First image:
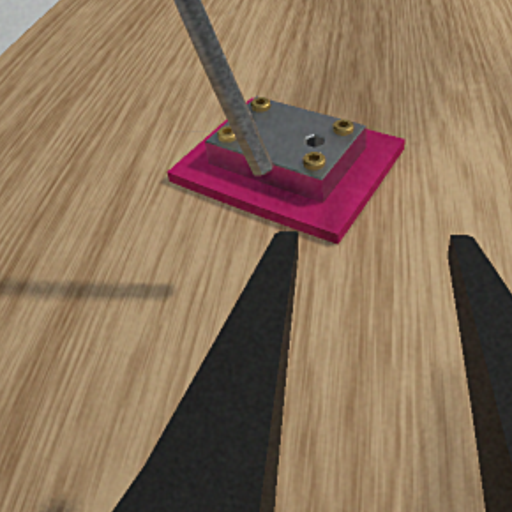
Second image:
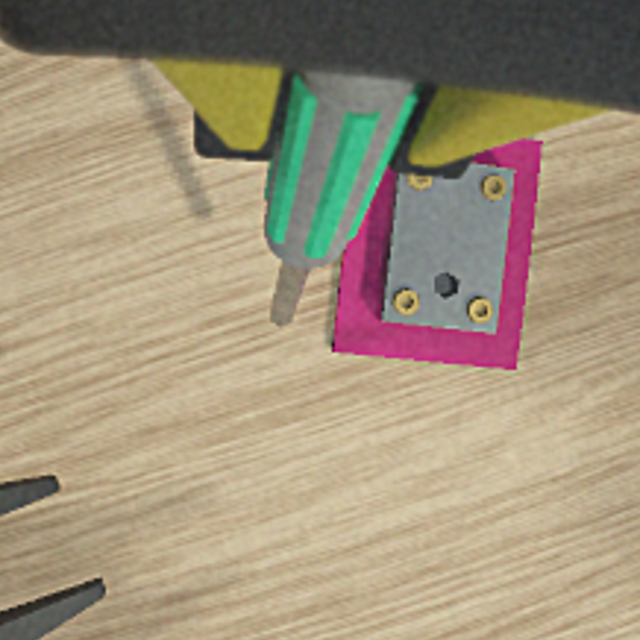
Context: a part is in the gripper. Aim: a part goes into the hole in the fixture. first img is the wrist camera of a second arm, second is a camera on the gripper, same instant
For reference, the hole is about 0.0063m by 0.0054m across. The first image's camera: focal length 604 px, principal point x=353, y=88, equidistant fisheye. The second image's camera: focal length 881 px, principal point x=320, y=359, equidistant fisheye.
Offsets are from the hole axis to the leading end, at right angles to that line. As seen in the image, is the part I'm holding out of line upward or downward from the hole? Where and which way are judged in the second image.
downward

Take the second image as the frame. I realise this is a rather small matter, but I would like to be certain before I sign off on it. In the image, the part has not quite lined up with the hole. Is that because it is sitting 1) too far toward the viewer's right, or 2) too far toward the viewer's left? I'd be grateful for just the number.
2

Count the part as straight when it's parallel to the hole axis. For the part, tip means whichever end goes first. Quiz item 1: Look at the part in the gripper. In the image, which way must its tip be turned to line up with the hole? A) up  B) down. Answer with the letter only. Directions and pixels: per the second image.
A

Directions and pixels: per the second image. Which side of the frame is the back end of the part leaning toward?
Right
